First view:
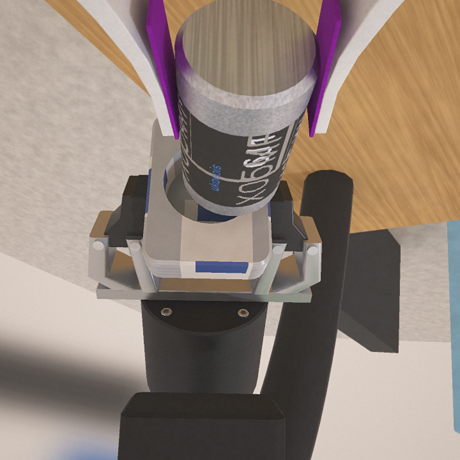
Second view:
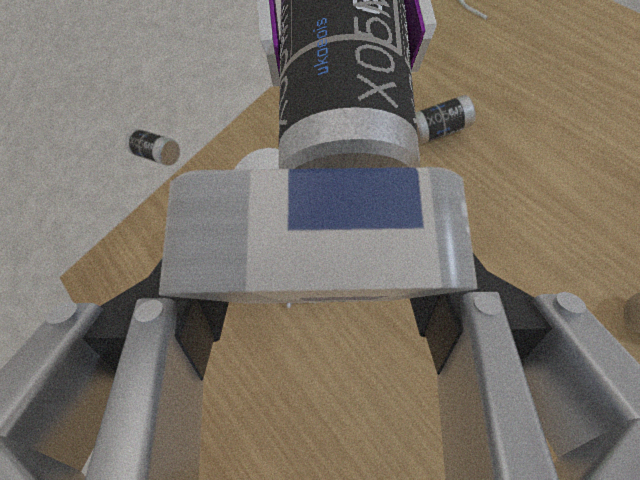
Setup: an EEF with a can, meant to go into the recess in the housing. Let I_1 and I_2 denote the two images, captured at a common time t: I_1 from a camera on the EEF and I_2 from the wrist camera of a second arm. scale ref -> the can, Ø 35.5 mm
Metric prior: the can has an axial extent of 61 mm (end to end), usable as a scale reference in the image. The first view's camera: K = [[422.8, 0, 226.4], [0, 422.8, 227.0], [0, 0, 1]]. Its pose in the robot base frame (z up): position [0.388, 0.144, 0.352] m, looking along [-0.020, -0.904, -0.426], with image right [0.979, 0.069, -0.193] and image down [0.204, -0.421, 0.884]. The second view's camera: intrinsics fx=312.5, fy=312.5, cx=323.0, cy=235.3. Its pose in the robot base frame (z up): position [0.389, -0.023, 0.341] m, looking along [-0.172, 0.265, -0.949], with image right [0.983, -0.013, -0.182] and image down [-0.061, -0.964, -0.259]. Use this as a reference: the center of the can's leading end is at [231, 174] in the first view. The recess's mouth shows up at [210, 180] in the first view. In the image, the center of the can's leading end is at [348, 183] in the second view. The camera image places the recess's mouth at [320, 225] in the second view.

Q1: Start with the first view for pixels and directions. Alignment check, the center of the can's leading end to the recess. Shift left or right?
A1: left
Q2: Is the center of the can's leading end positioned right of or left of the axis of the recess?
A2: right
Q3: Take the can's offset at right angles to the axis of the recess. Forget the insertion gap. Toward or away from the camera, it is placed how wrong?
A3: Too much toward the camera
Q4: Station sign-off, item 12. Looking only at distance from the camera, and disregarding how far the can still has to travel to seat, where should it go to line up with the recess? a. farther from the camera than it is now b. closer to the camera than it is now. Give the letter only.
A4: a
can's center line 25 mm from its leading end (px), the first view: [236, 134]
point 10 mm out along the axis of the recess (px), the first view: [211, 167]
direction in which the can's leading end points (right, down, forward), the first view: [-0.06, 0.39, 0.92]
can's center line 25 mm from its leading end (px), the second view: [345, 97]
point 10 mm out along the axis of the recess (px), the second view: [319, 189]
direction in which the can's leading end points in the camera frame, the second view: [0.02, 0.97, -0.23]
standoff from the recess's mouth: 10.4 mm
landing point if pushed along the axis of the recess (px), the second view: [350, 222]
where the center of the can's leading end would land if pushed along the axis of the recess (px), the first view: [229, 187]
